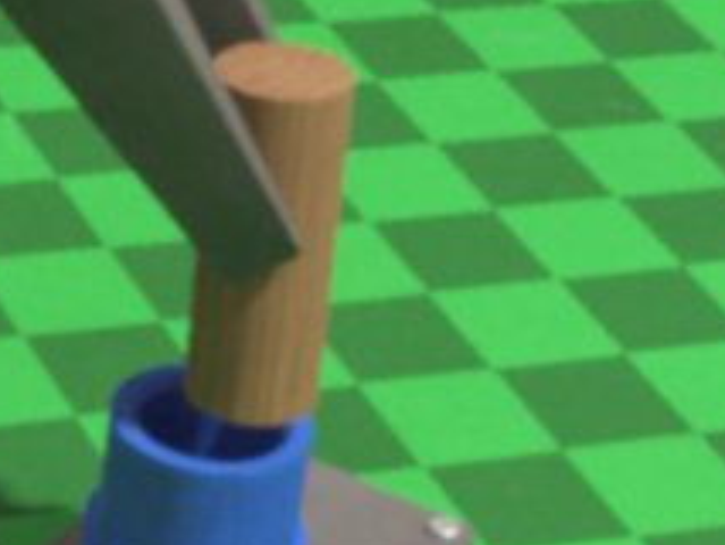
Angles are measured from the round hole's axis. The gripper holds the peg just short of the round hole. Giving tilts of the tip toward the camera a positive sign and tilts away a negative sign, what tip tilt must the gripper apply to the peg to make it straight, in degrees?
-3°
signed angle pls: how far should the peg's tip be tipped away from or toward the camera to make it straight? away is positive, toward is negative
+3°
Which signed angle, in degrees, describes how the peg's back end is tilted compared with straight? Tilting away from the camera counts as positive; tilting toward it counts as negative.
+3°
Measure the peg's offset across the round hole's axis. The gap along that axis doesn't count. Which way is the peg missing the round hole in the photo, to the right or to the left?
It's missing it to the right.
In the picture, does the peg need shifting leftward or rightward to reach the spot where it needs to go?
It needs shifting leftward.
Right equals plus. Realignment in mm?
-5.7 mm
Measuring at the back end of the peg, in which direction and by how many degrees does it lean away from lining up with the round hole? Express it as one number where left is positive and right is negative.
+2°
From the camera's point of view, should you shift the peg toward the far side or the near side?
The far side
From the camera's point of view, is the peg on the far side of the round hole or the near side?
The near side
